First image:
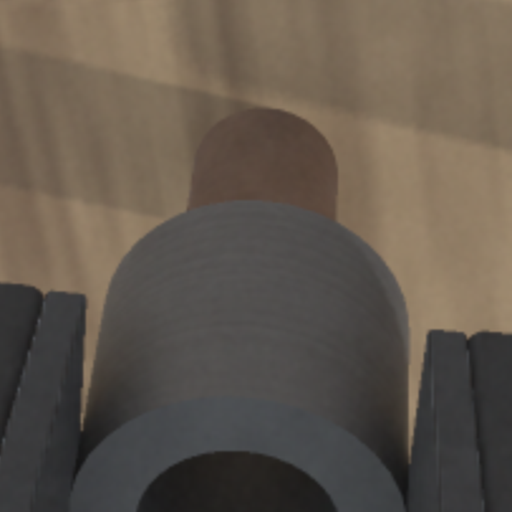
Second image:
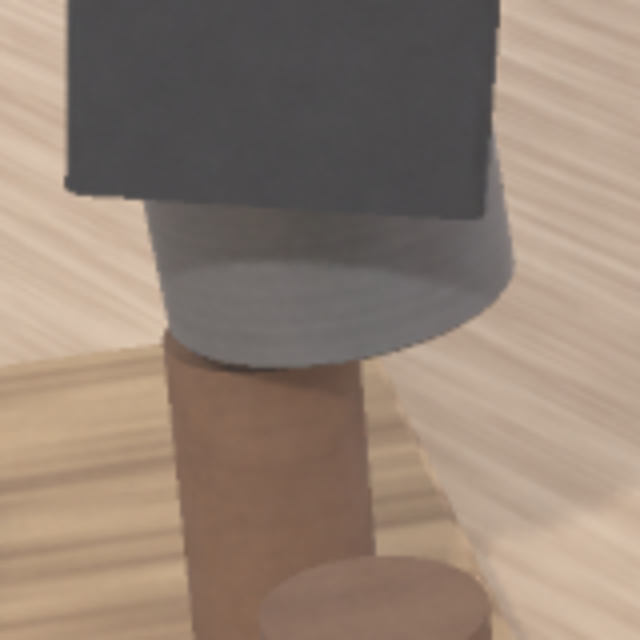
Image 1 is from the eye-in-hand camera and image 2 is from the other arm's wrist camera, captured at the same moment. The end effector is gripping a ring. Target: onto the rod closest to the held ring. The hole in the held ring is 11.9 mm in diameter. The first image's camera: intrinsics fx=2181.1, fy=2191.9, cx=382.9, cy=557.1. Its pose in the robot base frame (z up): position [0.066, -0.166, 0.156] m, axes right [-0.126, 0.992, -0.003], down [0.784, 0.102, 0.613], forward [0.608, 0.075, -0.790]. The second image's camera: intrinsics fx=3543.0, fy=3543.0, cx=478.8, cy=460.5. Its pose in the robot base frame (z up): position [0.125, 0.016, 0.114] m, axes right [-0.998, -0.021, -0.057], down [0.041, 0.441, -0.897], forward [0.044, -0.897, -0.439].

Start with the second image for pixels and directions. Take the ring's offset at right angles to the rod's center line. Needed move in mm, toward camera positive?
-0.8 mm
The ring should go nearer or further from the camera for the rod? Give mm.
Further, 0.8 mm.
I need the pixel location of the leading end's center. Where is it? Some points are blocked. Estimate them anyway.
(341, 294)
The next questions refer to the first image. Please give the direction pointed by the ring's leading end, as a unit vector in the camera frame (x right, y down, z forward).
[0.01, -0.68, 0.73]
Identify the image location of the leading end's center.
(256, 326)
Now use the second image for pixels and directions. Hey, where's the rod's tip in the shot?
(260, 332)
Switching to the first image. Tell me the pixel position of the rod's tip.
(246, 369)
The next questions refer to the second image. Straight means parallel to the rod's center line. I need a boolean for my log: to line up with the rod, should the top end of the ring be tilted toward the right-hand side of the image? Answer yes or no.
yes
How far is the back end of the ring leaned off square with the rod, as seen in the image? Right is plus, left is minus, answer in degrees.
-5°
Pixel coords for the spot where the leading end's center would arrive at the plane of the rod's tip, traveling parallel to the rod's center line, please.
(344, 330)
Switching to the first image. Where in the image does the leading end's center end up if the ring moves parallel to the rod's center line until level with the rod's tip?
(258, 308)
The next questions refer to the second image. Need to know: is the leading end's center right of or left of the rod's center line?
right
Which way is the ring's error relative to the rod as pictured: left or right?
Right
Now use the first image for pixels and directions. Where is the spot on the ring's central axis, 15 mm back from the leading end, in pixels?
(242, 481)
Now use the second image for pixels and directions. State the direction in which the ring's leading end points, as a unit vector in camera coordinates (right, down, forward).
[0.15, 0.89, 0.43]
